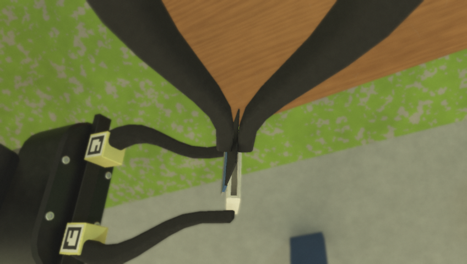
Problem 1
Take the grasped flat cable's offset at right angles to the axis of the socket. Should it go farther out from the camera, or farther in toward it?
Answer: Farther out from the camera, 2.4 mm.
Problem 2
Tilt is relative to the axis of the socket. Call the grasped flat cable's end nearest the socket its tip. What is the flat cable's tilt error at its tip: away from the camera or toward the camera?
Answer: The tip is off by 8° toward the camera.
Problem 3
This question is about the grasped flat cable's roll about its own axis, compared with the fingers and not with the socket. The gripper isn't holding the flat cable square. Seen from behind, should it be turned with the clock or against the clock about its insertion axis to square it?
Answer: It should be turned against the clock.
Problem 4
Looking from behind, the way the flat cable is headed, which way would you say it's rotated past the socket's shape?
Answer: Clockwise.
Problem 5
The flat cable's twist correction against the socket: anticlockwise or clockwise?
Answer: The twist correction is anticlockwise.
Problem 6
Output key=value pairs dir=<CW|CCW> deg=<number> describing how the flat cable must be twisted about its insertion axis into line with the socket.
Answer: dir=CCW deg=2
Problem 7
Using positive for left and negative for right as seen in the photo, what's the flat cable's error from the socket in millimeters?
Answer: +4.5 mm
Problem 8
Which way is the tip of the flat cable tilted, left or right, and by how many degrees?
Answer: Left, 9 degrees
